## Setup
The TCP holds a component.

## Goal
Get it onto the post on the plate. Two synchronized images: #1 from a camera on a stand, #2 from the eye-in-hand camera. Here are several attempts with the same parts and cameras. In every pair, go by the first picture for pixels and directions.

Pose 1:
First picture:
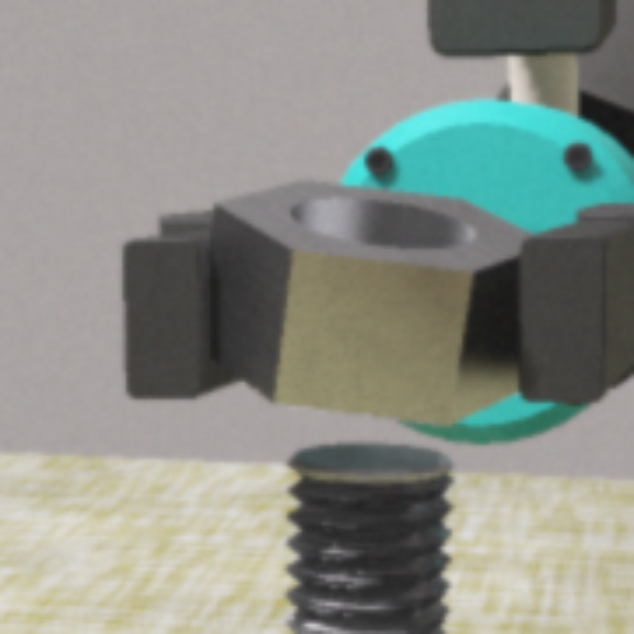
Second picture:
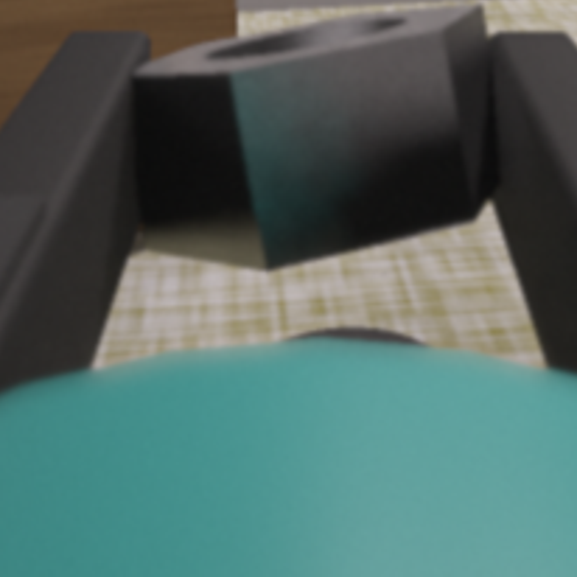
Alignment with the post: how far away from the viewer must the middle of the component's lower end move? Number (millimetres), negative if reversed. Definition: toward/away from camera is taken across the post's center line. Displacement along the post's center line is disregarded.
+12

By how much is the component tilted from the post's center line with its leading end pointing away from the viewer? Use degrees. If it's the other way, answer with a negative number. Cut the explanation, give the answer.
+10

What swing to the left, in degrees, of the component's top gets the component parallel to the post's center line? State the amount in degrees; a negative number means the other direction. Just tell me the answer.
+6

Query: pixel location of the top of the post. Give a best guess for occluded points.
(371, 456)

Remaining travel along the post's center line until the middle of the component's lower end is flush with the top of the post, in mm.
14 mm

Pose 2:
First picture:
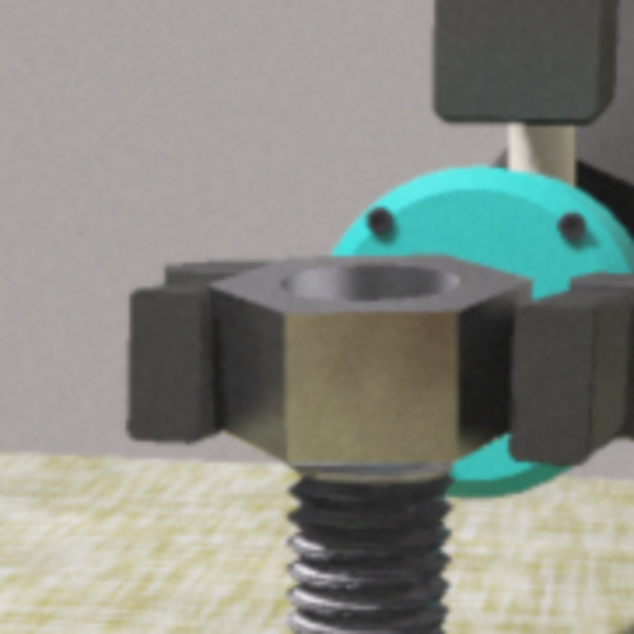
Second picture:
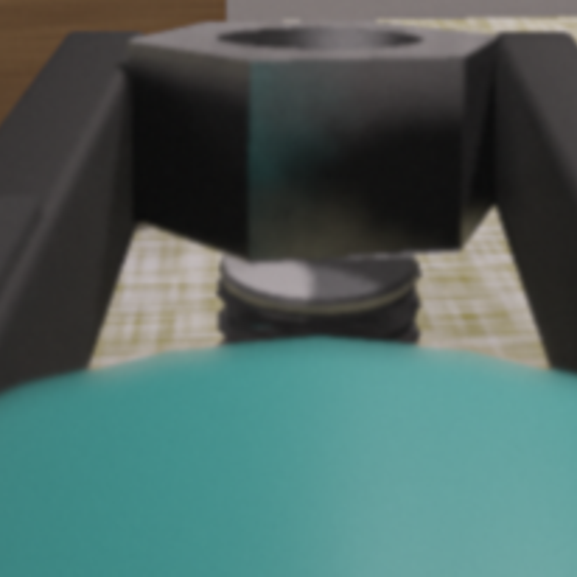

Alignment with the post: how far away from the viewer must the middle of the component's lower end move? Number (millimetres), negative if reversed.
+2

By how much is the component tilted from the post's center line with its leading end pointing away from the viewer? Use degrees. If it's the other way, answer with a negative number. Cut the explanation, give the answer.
+6

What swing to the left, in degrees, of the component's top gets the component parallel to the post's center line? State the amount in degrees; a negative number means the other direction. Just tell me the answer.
-2

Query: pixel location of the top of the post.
(371, 456)

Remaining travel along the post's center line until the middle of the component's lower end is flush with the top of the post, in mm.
5 mm

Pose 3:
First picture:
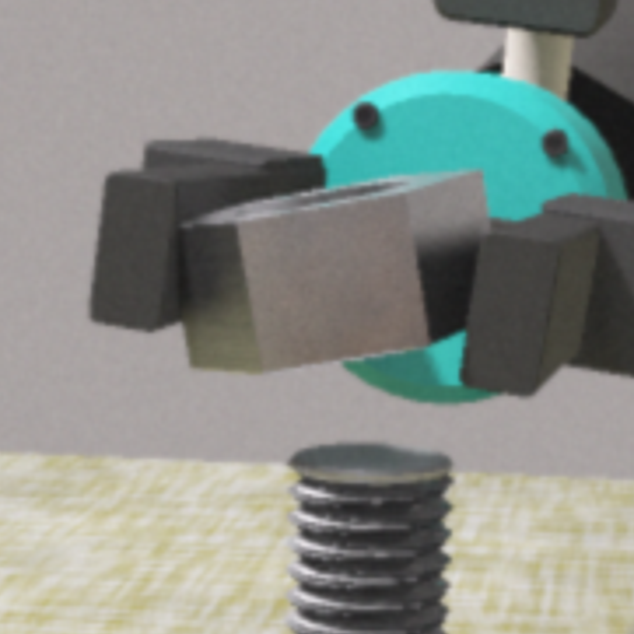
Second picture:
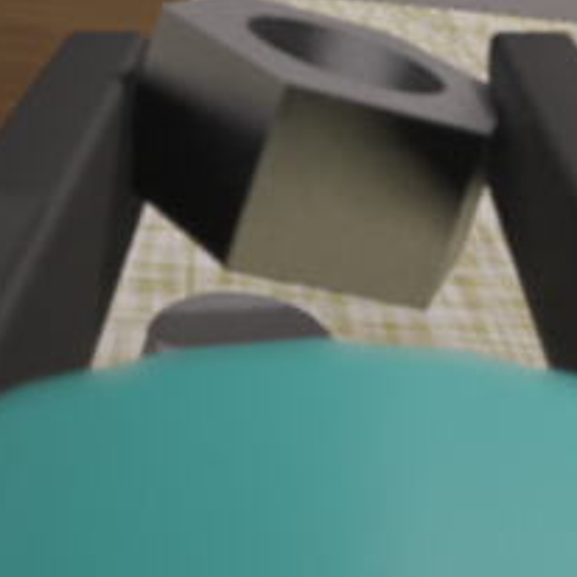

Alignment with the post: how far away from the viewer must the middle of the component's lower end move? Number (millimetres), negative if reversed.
-1

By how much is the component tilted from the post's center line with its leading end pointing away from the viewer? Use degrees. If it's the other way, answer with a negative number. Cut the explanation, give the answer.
0

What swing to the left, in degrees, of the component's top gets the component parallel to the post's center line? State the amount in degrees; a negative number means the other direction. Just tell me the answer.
-11

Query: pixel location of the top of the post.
(371, 456)

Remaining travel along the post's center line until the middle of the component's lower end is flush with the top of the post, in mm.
16 mm
